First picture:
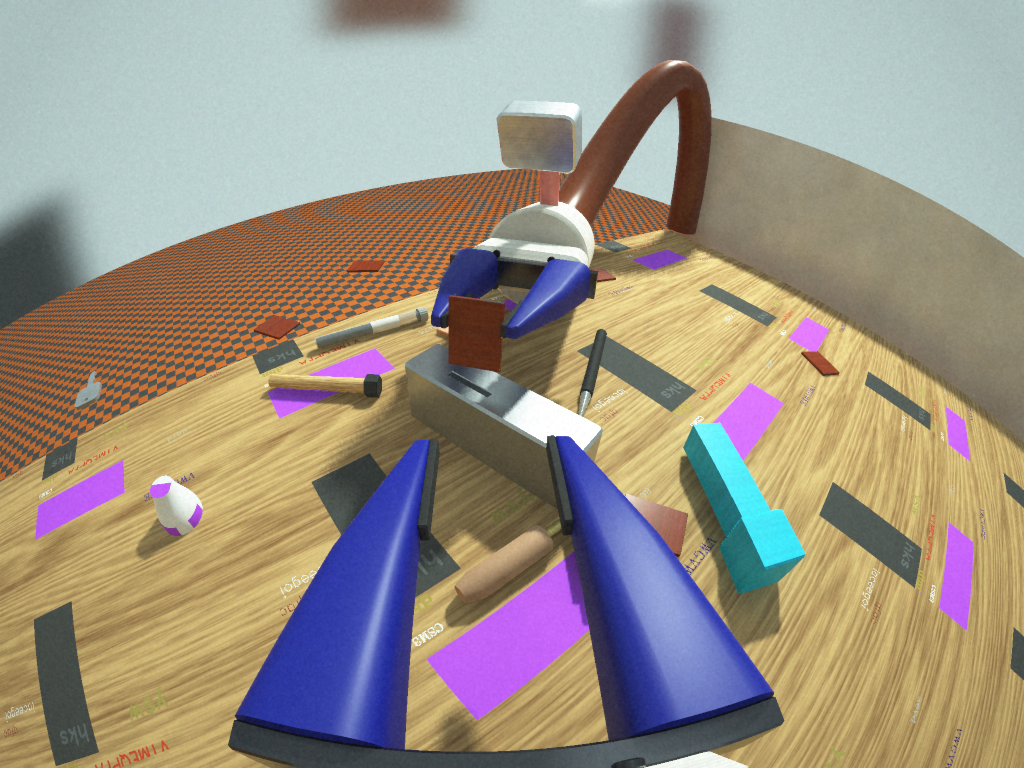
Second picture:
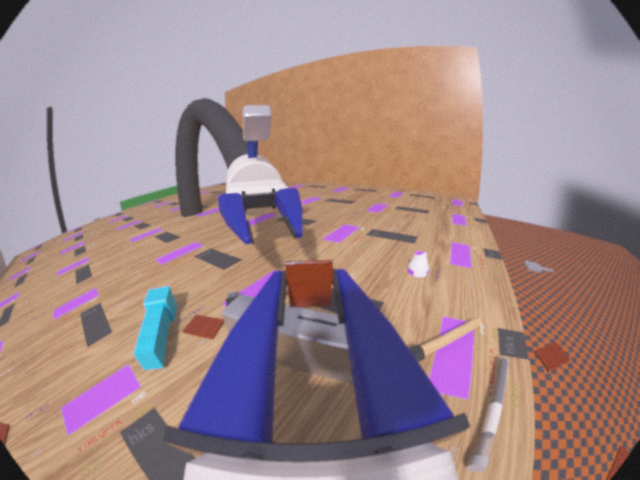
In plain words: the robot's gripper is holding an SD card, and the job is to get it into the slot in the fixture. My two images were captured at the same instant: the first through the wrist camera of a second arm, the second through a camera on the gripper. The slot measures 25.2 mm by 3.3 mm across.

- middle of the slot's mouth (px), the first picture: (468, 383)
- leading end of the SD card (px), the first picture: (474, 367)
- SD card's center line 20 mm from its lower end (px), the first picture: (475, 325)
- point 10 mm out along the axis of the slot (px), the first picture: (468, 366)
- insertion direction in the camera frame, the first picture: [-0.05, 0.78, 0.62]
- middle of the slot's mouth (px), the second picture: (316, 320)
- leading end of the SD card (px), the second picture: (310, 306)
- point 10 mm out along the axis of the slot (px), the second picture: (315, 307)
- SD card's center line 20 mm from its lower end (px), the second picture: (309, 279)
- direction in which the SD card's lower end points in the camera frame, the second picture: [0.00, 0.87, 0.50]
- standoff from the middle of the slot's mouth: 10.7 mm
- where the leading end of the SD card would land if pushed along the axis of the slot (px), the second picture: (311, 319)
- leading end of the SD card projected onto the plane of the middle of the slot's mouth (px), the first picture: (474, 385)
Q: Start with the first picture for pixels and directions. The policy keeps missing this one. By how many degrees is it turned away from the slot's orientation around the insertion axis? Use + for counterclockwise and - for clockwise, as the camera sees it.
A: 22.5°
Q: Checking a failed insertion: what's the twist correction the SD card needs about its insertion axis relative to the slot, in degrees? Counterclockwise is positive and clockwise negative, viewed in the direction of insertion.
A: -22.5°
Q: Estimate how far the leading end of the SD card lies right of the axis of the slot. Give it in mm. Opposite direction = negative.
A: 2.6
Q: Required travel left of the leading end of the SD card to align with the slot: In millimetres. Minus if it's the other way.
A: 2.6
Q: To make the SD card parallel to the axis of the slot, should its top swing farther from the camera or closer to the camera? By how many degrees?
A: 8.2° closer
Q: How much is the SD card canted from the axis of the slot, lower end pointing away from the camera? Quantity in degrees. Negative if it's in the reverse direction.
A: -8.2
